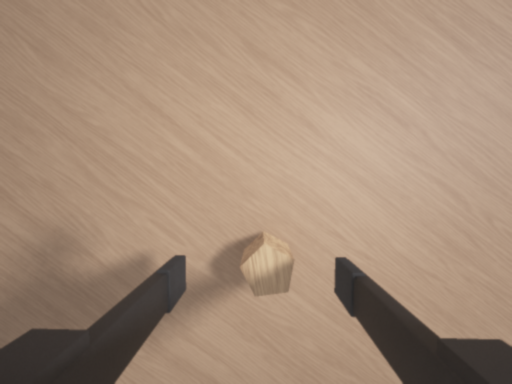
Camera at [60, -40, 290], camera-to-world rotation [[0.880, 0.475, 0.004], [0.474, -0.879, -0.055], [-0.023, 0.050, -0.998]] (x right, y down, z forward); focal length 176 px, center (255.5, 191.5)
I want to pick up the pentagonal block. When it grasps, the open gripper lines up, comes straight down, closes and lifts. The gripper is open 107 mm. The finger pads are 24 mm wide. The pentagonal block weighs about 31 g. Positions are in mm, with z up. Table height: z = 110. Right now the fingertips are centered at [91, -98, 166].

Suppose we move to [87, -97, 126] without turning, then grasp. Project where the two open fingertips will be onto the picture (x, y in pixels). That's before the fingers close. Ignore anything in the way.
[201, 249] and [313, 250]

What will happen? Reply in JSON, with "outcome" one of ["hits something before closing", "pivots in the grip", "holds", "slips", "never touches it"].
{"outcome": "holds"}

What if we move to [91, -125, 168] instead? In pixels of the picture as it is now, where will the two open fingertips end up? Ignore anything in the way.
[168, 305] and [316, 308]
